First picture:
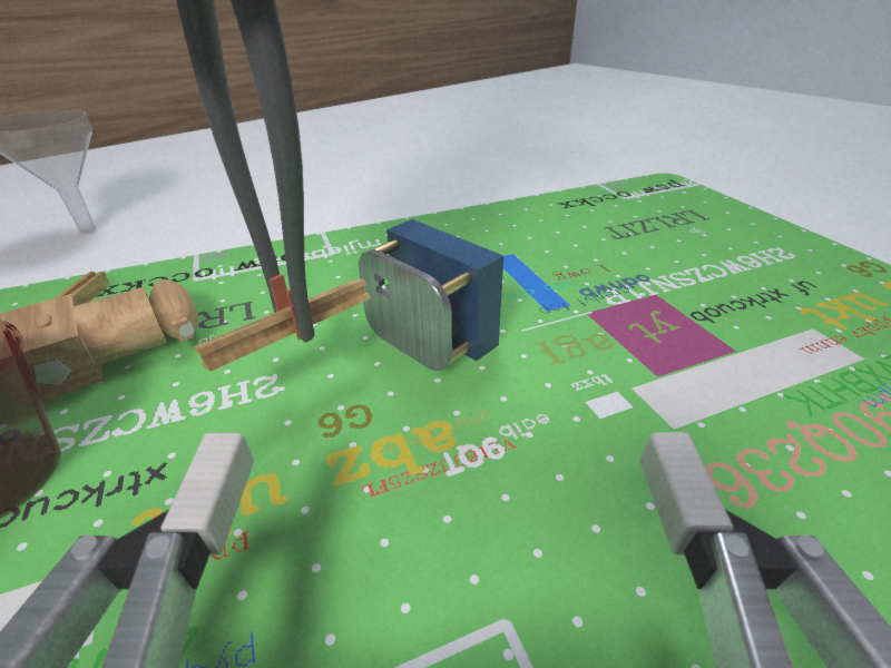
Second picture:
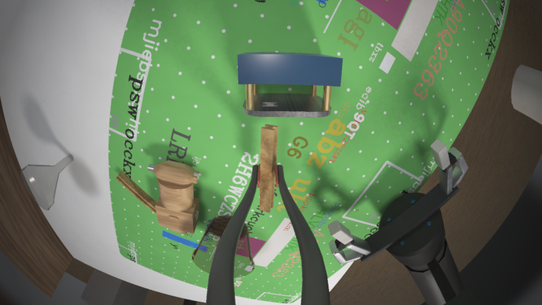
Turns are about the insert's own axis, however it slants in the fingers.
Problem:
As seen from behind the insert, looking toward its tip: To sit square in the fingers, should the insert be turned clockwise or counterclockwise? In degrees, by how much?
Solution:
Clockwise, 22°

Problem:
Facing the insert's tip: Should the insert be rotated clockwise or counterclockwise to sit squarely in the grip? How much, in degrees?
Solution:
Counterclockwise, 22°

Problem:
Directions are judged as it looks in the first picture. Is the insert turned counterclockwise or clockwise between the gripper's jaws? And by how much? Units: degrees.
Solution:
Counterclockwise, 22°

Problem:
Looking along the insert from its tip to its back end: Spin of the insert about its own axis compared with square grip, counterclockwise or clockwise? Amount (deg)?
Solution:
Clockwise, 22°
